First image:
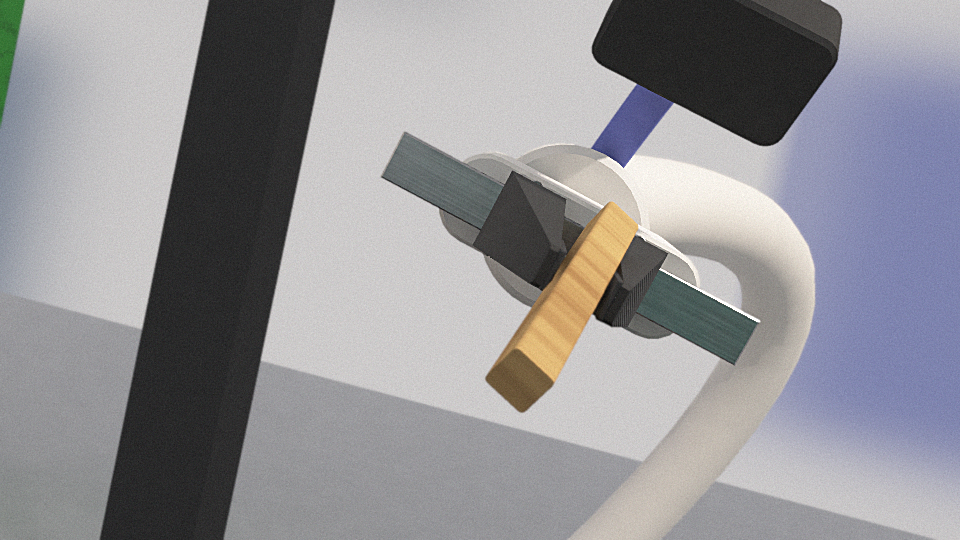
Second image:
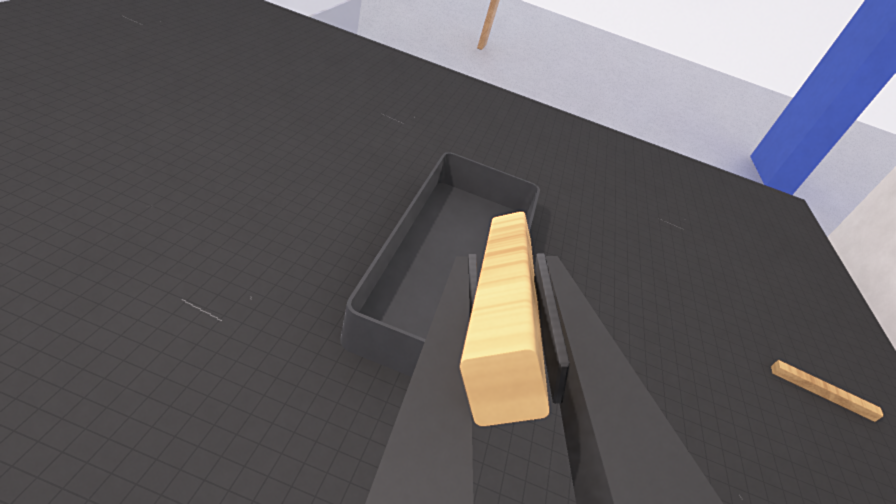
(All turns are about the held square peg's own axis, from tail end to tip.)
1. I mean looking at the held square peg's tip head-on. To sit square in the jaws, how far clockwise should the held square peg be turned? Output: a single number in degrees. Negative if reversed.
-13.6
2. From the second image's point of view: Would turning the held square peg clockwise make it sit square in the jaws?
Yes
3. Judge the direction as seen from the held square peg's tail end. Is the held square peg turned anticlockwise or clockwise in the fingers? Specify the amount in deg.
Anticlockwise, 13.6 degrees
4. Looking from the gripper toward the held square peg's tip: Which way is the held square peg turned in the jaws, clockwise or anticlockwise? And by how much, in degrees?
Anticlockwise, 13.6 degrees
